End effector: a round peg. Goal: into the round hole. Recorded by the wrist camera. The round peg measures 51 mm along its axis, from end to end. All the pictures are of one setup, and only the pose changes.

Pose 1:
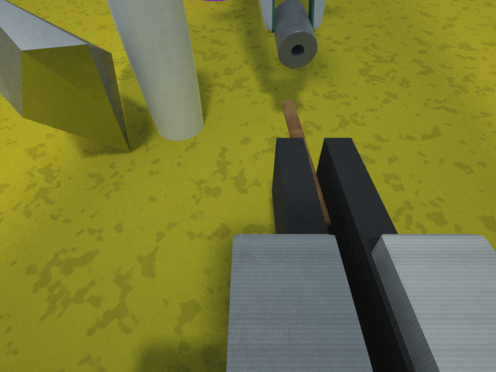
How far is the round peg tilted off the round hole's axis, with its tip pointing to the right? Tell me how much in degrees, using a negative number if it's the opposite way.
-3.2

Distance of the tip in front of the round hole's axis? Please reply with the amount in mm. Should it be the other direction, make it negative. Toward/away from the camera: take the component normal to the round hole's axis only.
-4.0

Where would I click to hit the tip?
[288, 104]

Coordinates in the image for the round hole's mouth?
[297, 51]

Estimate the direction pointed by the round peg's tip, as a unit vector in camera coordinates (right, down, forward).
[-0.11, -0.83, 0.55]

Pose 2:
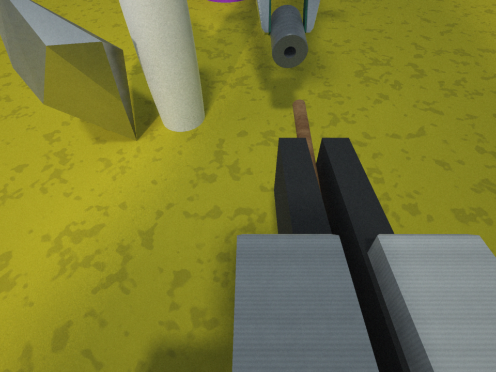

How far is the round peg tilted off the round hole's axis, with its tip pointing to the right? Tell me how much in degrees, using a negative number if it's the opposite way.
0.0

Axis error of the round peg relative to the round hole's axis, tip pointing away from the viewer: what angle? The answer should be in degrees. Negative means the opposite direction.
0.0

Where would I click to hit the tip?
[298, 104]

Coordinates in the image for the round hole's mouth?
[290, 52]

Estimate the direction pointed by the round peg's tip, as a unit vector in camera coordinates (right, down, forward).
[0.00, -0.83, 0.55]
